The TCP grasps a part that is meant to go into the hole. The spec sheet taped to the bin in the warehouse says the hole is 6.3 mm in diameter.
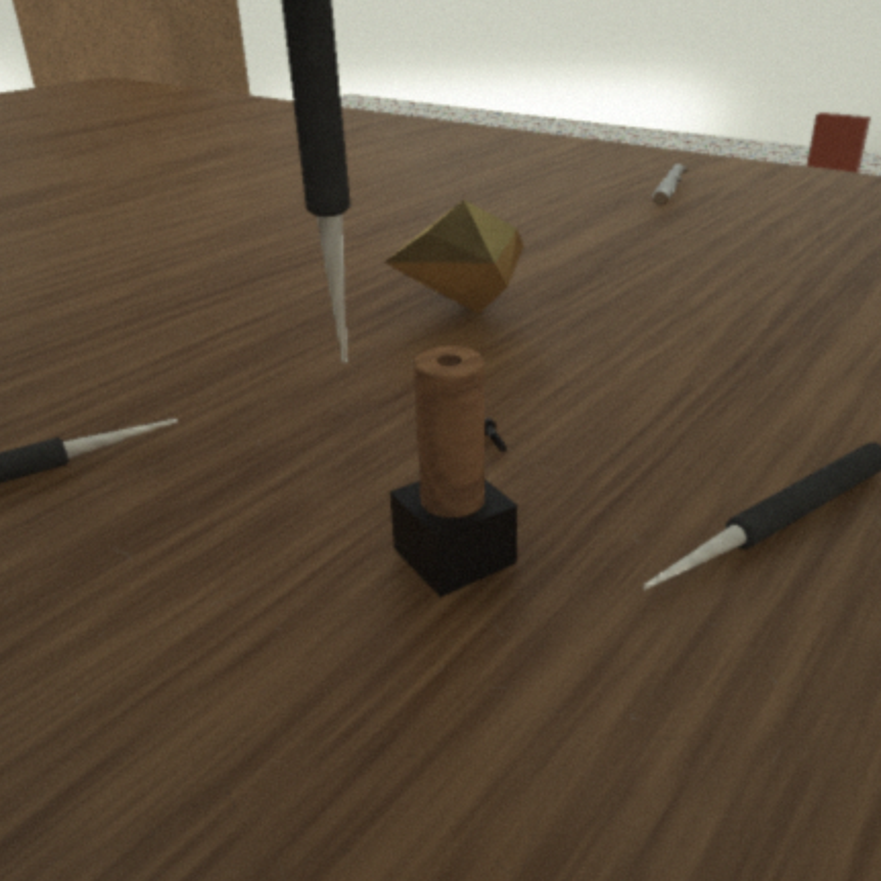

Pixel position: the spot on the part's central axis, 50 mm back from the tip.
[321, 143]
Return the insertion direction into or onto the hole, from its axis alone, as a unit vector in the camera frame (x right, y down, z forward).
[0.02, 0.87, 0.50]
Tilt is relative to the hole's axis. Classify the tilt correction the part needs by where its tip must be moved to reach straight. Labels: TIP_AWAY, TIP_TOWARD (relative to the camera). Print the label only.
TIP_TOWARD
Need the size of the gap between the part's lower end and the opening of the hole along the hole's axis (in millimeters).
1 mm
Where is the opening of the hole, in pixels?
[448, 360]
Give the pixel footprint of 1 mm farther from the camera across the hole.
1.8
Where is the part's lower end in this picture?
[344, 361]
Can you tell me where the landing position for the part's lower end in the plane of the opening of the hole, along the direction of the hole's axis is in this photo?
[345, 367]
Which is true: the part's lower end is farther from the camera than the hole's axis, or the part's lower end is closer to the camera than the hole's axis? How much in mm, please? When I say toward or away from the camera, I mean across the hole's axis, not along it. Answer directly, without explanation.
closer, 1 mm
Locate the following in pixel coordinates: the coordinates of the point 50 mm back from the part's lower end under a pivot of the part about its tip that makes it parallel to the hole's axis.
[323, 142]
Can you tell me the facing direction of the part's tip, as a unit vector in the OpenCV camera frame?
[0.02, 0.85, 0.53]
